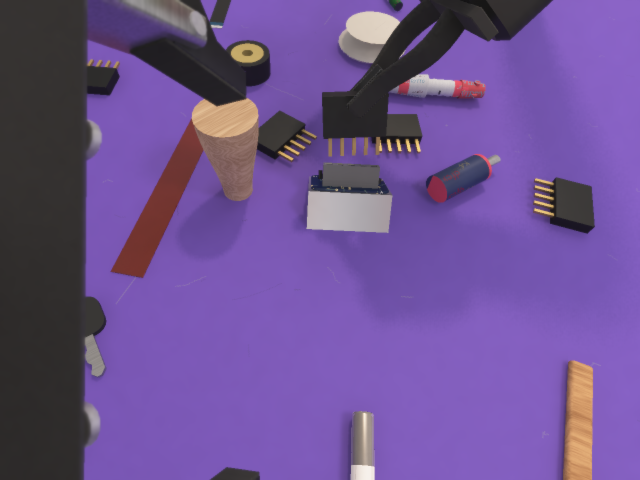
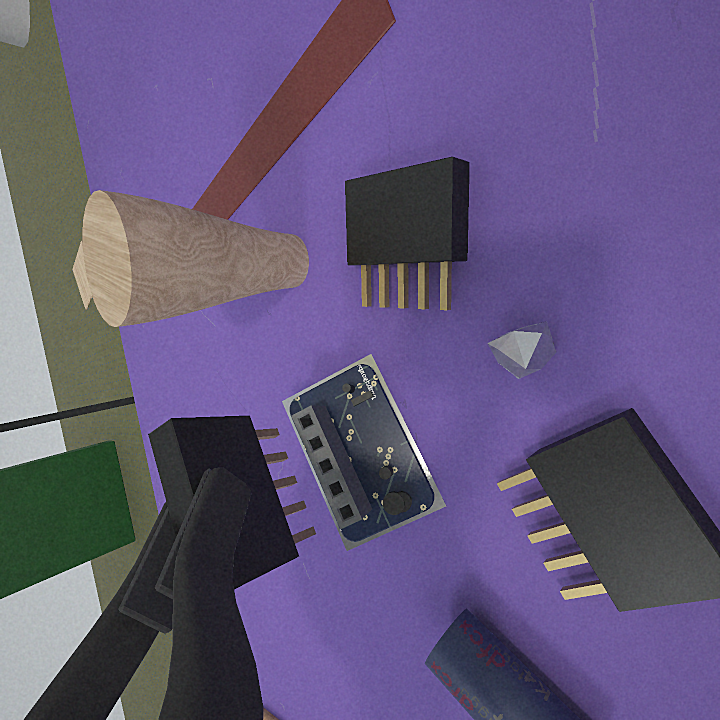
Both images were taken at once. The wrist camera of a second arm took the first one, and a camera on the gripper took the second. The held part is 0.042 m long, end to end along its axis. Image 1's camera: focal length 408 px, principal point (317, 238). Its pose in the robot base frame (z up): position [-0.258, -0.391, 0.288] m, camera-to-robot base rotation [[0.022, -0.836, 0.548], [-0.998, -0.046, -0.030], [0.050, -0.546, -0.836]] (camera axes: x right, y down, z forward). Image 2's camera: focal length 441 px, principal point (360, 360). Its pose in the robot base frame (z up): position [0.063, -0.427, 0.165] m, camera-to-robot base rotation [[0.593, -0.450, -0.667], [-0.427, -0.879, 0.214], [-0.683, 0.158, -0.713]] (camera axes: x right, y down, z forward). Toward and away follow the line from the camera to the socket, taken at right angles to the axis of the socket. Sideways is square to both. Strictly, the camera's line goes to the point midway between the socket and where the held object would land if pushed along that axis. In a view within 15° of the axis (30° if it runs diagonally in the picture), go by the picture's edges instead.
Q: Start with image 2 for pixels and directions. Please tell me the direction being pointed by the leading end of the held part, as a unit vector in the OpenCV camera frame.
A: [0.48, 0.09, 0.87]

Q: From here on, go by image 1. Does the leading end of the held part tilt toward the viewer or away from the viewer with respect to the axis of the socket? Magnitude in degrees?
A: 14° away

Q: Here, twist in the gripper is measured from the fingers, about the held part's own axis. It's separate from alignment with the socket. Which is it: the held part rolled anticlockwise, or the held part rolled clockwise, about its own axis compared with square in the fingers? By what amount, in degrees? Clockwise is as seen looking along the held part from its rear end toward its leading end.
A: 3° clockwise

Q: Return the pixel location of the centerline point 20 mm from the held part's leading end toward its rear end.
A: (354, 126)

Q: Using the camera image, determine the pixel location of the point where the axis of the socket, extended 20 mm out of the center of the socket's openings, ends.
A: (354, 136)

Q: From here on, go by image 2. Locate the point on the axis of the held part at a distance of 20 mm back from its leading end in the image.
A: (248, 491)

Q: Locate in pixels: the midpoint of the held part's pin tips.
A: (293, 480)

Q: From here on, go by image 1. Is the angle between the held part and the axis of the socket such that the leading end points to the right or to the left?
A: right

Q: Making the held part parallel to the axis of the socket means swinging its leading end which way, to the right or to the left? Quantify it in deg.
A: 4° left

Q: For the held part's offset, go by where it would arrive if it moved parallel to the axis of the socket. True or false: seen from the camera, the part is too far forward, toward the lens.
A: True

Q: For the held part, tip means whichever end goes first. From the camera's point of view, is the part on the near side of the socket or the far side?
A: The near side.

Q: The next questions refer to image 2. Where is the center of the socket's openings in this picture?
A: (325, 465)

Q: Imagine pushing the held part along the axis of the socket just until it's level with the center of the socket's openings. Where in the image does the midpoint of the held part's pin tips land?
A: (303, 476)

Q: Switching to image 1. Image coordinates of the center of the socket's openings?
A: (351, 165)

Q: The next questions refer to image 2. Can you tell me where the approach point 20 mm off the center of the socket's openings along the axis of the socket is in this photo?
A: (302, 473)

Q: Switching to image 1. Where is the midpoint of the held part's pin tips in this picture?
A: (353, 154)

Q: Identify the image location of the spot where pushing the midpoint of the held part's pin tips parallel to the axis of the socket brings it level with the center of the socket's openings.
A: (352, 167)
